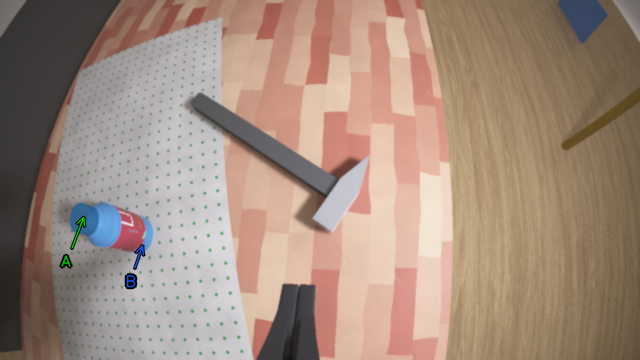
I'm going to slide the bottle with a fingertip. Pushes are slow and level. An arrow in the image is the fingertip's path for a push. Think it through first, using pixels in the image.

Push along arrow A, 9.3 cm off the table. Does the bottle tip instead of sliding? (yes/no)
Center of mass: [115, 228]
Path: [71, 248] to [83, 217]
The push is 9.3 cm up, and the edge of the base is 2.2 cm past the center of mass.
Tipping takes table friction over about 0.2, and most tables have more.
Answer: yes
